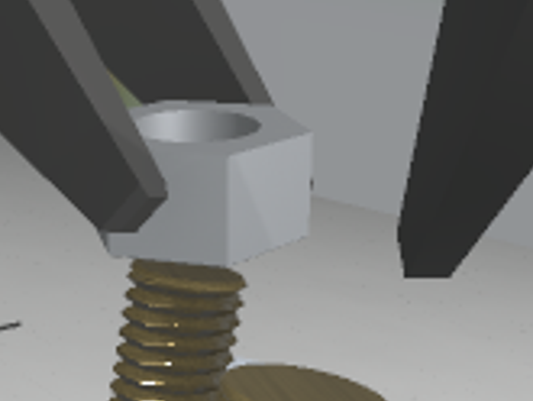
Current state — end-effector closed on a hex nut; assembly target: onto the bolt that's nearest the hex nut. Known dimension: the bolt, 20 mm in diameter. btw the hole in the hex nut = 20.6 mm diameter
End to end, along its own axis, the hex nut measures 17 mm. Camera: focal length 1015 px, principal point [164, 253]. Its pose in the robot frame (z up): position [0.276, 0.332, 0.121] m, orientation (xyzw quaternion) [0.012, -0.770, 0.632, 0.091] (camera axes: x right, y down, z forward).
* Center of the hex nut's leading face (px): [195, 227]
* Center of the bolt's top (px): [188, 268]
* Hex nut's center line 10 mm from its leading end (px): [195, 168]
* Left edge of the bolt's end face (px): [134, 259]
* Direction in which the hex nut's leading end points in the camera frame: [0.01, 0.93, 0.36]
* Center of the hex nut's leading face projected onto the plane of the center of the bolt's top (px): [188, 268]
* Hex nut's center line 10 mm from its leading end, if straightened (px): [205, 166]
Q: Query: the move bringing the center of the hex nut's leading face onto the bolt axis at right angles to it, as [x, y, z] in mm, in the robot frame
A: [0.0, 0.1, 0.0]
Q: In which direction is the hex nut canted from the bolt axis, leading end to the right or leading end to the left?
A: Right
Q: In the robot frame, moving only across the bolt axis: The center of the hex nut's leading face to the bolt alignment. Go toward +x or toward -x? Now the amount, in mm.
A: 0.0 mm
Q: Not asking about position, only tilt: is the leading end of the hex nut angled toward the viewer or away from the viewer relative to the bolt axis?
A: Away
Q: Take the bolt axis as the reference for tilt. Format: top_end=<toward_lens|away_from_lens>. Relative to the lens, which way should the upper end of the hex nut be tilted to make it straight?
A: top_end=away_from_lens
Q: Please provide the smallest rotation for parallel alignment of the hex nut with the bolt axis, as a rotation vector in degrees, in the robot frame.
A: [9, -11, 0]
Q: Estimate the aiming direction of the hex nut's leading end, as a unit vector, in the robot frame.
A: [-0.18, -0.16, -0.97]
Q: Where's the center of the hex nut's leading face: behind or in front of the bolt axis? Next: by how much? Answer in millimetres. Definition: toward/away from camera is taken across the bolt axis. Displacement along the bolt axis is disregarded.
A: Hard to tell from this view: somewhere between 7.0 mm in front and 5.0 mm behind. I'd look again from closer, or from another side.
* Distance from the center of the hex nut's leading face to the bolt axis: 0.1 mm
